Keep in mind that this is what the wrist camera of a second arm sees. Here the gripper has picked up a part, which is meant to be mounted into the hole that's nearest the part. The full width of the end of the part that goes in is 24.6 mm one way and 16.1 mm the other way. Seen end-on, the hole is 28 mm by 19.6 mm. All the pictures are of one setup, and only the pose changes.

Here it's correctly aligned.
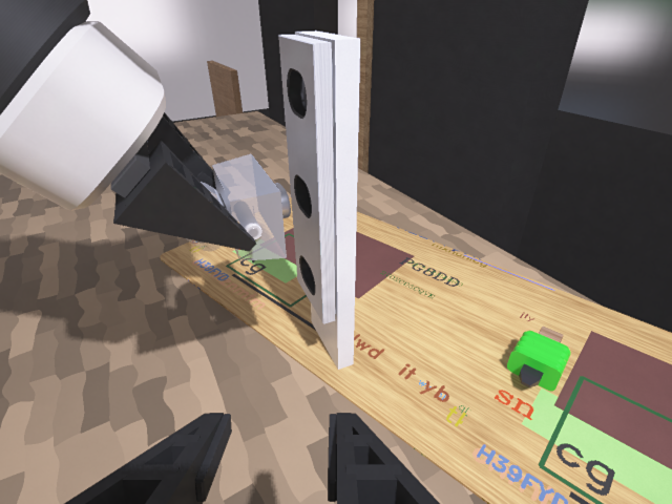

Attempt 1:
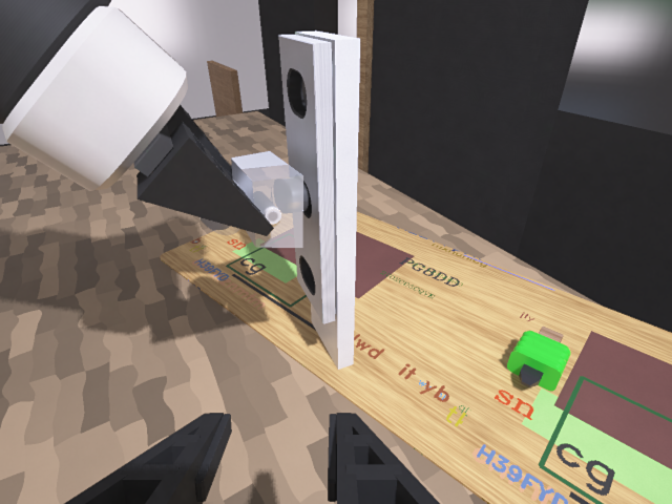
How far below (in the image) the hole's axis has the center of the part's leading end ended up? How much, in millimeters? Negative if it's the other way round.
-1

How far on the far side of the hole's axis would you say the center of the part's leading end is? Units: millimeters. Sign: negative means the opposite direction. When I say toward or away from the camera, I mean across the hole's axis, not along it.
-3

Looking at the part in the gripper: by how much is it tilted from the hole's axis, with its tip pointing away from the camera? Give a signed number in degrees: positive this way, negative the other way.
+3
